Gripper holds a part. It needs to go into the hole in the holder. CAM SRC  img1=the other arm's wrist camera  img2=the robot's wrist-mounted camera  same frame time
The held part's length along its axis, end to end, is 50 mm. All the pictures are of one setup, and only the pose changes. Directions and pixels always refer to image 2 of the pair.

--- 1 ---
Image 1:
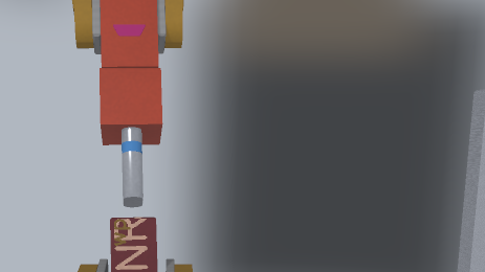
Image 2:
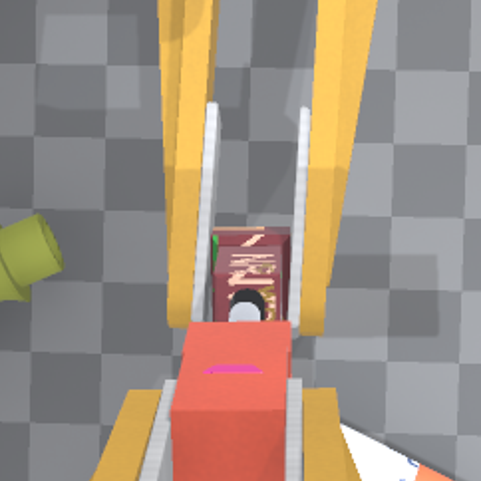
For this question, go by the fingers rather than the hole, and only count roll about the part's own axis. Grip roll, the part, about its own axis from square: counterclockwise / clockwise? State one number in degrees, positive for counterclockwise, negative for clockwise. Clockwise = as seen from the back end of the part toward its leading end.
0
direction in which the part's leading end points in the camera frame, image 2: [0.01, -0.36, 0.93]

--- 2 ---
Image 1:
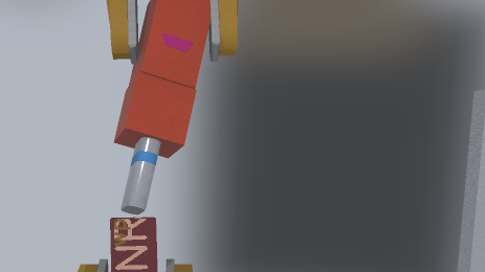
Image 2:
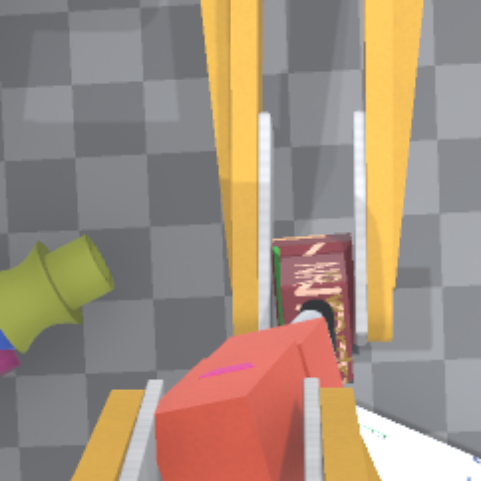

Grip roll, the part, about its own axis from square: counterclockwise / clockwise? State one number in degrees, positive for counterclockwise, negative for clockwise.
16
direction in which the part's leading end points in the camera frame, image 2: [0.26, -0.33, 0.91]

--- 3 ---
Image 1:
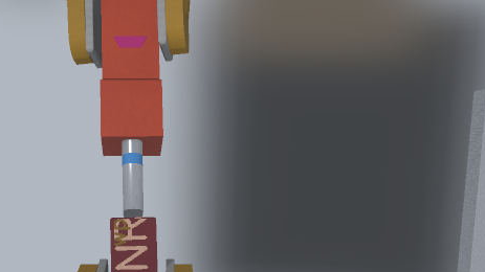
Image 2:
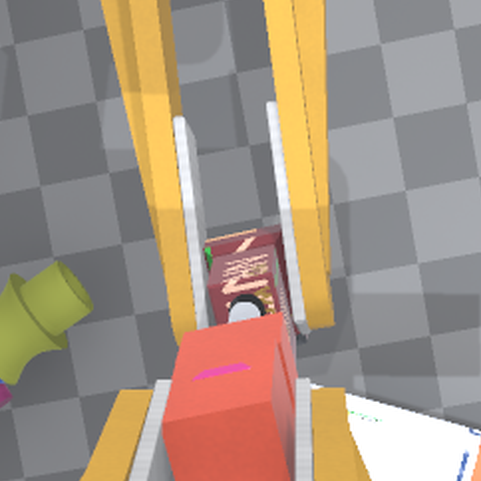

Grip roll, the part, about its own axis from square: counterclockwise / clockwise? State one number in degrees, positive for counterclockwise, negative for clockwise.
12
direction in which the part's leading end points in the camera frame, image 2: [0.02, -0.36, 0.93]

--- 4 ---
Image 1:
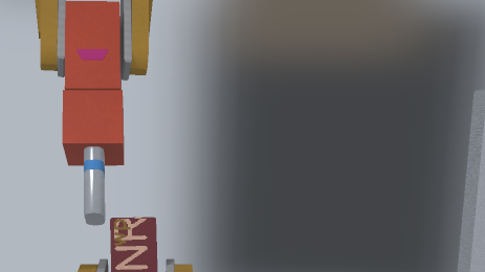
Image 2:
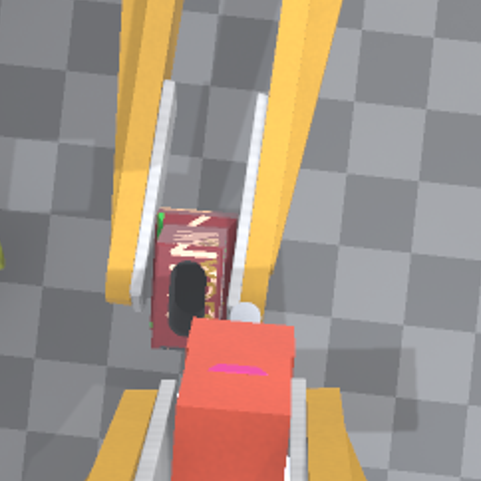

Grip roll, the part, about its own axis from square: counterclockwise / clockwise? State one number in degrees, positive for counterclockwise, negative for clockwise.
-6
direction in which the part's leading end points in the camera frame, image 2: [0.01, -0.36, 0.93]

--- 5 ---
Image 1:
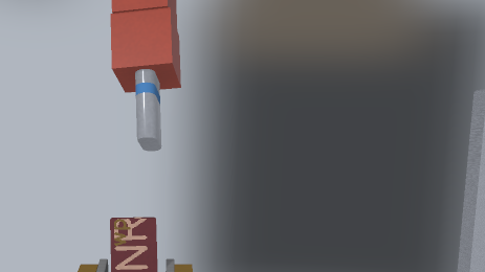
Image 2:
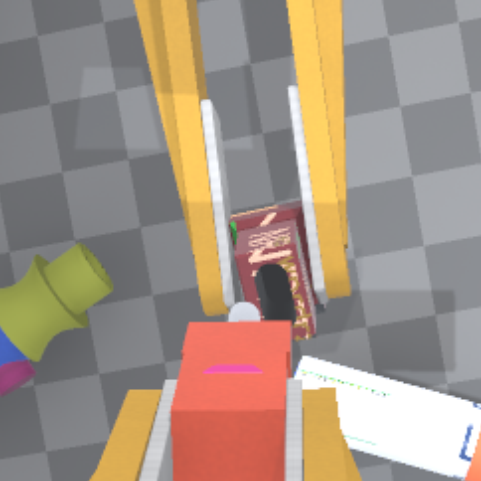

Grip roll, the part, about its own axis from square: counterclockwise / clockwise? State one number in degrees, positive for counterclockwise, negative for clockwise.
0
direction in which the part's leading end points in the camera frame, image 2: [0.01, -0.36, 0.93]
